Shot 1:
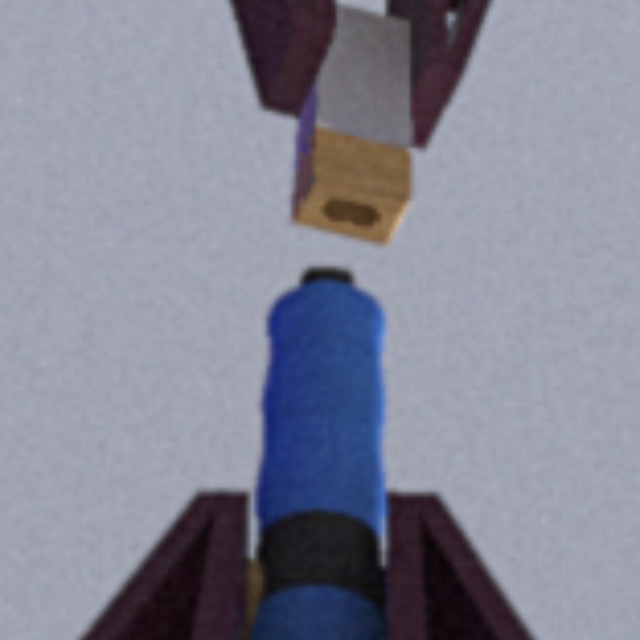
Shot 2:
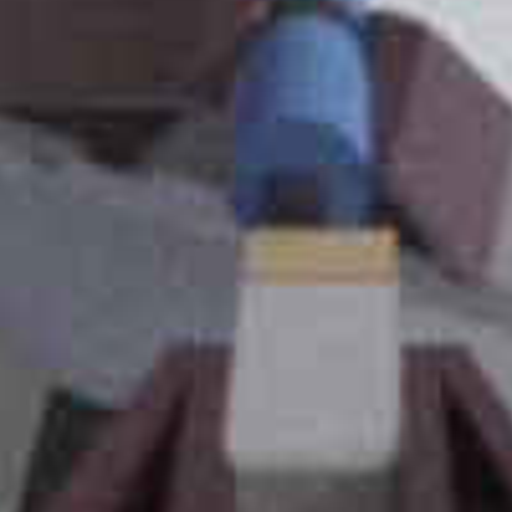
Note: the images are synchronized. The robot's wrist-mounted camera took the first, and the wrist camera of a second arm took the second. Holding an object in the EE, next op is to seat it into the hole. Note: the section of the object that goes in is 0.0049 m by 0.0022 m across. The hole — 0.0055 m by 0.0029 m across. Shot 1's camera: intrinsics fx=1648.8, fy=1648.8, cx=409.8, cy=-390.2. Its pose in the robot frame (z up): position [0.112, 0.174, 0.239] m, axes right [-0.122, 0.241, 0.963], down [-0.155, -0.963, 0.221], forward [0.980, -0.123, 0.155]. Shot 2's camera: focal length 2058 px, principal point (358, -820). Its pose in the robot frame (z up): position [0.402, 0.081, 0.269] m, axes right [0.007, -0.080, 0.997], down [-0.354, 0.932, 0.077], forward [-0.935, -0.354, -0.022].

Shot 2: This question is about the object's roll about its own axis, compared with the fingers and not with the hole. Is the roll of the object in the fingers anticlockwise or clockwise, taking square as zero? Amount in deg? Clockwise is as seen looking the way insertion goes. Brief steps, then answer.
Across its tip, its midline runs from (265, 212) to (326, 228)
Square in the fingers, that would run from (265, 210) to (326, 230)
So it's rolled about 4° clockwise
Answer: 4° clockwise

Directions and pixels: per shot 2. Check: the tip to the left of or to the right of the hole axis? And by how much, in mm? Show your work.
Tip at (295, 220), hole at (321, 279)
Gap along the axis ≈ 7.1 mm
Pushed straight in, it lands at (292, 275)
Its miss has a component of 28.7 px to the left
Scale that way ≈ 15.42 px/mm
Offset = 28.7 / 15.42 = 1.9 mm
Answer: 1.9 mm left

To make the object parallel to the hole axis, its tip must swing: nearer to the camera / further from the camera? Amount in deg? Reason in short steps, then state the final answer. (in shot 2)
Tip at (295, 220)
30 mm back along its center line: (306, 48)
If it were straight, that would be at (306, 37)
The difference has a component of 11.4 px further from the camera
At about 12.07 px/mm, that's 11.4 / 12.07 = 0.9 mm
Its rear end leans asin(0.9 / 30) = 2° that way, so its tip points nearer to the camera
Answer: 2° further

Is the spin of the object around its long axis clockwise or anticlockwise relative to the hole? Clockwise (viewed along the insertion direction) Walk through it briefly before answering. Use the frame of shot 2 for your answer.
Across its tip, its midline runs from (265, 212) to (326, 228)
Matched to the hole, that would run from (264, 220) to (327, 220)
So it's rolled about 14° anticlockwise
Answer: Anticlockwise

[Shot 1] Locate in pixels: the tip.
(328, 275)

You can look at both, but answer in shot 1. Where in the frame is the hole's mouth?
(350, 213)

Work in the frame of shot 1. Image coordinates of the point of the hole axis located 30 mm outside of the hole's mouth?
(341, 531)

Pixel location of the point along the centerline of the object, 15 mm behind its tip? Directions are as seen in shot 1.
(322, 428)

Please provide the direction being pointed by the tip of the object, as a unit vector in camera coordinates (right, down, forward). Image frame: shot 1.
[-0.02, -0.45, 0.89]

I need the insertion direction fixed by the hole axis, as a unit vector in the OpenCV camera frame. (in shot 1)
[-0.01, -0.48, 0.88]

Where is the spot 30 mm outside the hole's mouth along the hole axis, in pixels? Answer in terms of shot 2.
(327, 77)

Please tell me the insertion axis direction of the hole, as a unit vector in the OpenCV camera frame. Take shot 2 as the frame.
[0.00, 0.00, -1.00]

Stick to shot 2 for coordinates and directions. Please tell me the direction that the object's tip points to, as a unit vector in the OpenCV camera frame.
[0.00, -0.03, -1.00]

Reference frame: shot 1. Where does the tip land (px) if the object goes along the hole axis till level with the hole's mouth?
(330, 210)
